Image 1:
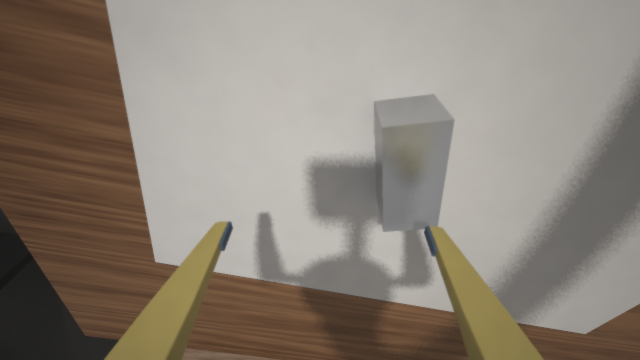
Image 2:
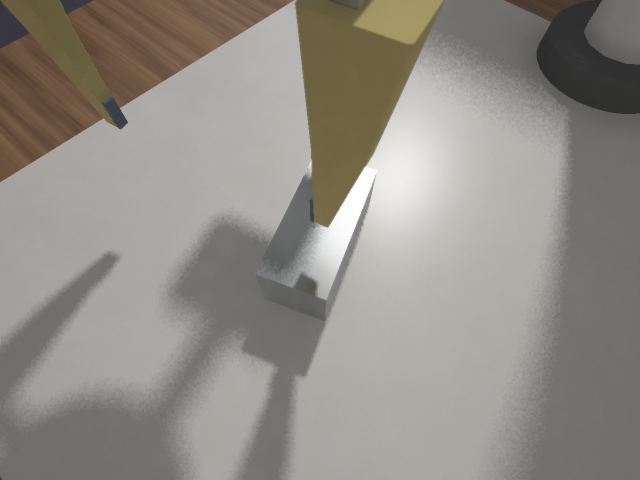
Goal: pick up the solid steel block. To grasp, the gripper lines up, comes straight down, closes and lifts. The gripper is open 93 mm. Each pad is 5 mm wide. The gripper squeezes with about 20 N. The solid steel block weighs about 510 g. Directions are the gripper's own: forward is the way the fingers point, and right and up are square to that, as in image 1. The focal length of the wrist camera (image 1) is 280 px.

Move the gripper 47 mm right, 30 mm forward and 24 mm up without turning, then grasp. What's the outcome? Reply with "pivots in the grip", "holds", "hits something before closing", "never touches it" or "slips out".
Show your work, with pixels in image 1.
Open fingertips: (330, 151) and (513, 154)
Their height above the table: 21 mm
Way in: clear.
The fingers overlap it by 10 mm from their tips.
Width at the pads: 31 mm
Once gripped, the pads press on it head-on.
Weight: about 510 g
Center of mass: (406, 167), 13 mm horizontally from the middle of where it's gripped
The pads can hold that.
Answer: holds

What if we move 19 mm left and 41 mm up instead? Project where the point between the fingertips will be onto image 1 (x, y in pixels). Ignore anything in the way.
(280, 154)

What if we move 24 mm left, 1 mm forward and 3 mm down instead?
(279, 228)
